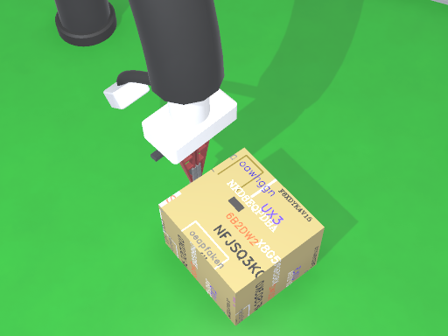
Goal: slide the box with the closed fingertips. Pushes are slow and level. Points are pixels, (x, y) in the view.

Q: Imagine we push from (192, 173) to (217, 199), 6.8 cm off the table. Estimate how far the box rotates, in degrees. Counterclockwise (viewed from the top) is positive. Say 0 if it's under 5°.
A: 0
